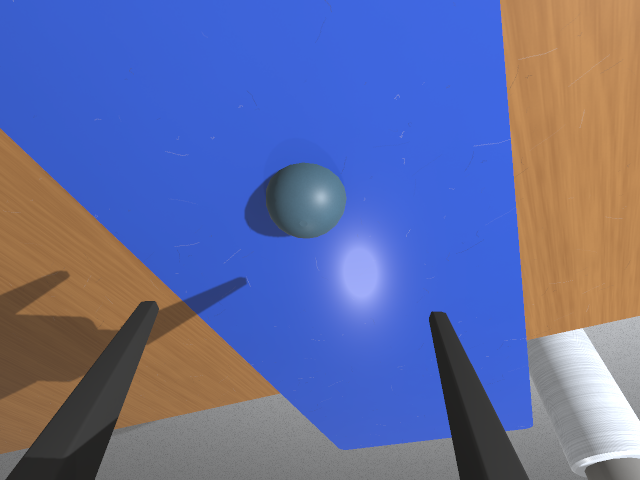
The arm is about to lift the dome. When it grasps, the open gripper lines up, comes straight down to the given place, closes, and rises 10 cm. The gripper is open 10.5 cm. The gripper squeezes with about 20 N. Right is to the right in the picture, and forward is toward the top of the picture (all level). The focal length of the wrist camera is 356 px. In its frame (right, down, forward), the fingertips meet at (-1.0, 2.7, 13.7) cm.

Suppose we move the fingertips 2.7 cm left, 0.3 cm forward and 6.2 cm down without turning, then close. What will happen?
It slips out of the fingers as they lift.

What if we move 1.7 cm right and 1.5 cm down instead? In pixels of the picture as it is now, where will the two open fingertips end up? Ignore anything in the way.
(210, 277) and (463, 286)

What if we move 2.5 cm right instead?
(222, 306) and (495, 316)

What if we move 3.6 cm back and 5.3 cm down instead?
(211, 269) and (397, 276)

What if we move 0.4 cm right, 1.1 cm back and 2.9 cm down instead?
(195, 270) and (421, 278)

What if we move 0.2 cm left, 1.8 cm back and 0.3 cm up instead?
(163, 337) and (417, 346)

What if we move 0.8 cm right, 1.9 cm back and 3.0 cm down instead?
(208, 280) and (425, 287)
